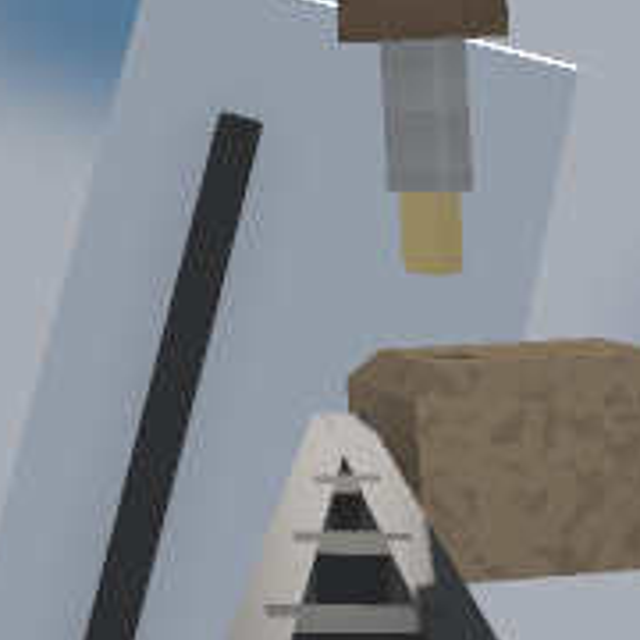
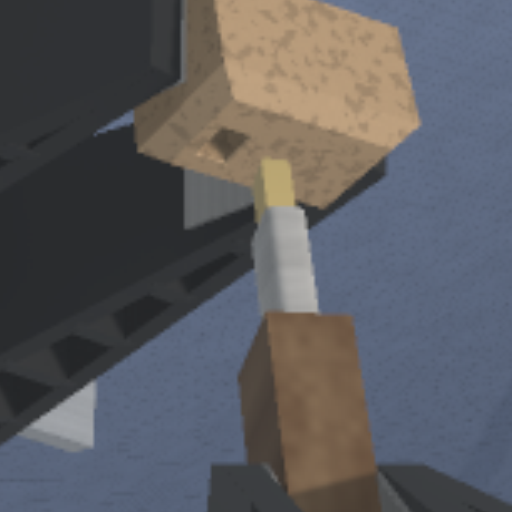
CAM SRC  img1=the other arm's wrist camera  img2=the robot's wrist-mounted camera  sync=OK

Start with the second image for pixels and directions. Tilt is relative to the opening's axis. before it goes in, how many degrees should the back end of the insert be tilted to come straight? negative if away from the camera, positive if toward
+2°
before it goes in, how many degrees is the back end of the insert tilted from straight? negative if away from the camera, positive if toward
-2°
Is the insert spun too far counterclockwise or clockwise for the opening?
Counterclockwise
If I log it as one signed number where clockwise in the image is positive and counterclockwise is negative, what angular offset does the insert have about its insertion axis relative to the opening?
-22°
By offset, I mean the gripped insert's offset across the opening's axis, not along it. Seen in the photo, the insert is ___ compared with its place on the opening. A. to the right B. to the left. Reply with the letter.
A
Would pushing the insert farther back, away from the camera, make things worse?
No
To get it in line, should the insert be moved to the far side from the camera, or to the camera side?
To the far side from the camera, 3.8 mm.
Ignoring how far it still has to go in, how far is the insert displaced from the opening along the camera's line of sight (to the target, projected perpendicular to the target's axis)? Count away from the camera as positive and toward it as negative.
-3.8 mm
